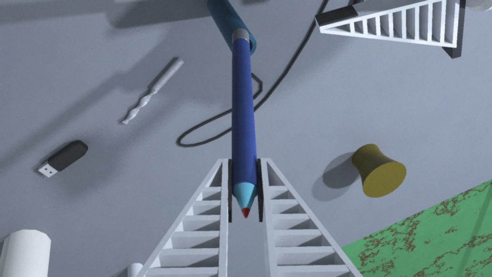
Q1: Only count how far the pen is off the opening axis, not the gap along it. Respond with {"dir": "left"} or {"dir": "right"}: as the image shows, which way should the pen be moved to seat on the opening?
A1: {"dir": "right"}

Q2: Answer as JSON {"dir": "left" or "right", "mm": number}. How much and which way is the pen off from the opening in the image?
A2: {"dir": "left", "mm": 2.7}

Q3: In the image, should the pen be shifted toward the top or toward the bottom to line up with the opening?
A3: Toward the bottom

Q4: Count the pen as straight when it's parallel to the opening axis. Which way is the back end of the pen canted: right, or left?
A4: It's canted left.

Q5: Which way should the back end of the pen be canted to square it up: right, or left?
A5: It should be canted right.

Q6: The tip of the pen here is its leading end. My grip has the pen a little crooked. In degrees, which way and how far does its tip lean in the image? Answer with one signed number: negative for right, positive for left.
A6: -14°
